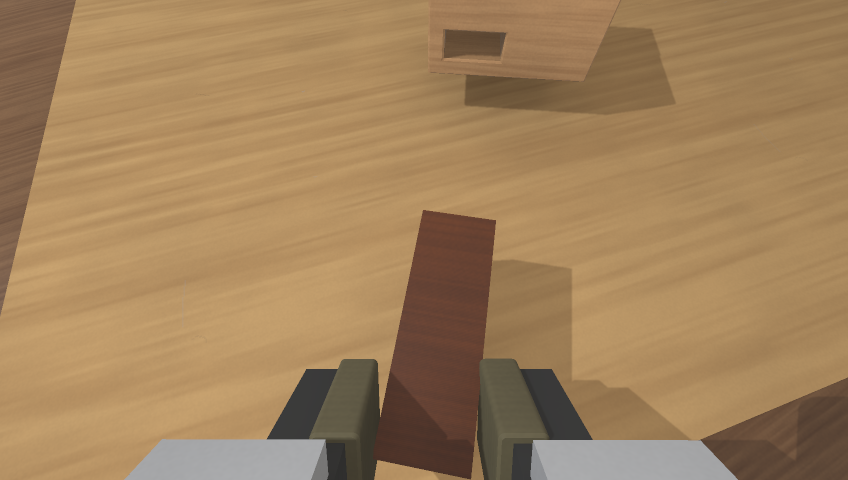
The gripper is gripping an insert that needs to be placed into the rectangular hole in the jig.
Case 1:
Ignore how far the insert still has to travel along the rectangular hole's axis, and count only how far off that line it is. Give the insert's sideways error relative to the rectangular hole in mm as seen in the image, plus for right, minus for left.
-2.3 mm
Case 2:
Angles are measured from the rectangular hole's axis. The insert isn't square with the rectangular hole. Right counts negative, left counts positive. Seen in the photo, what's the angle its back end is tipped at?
4.8°
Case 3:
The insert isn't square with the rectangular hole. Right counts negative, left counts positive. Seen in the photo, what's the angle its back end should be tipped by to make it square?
-4.8°
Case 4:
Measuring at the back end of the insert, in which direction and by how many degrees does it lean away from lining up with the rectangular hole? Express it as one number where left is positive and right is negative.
+4.8°
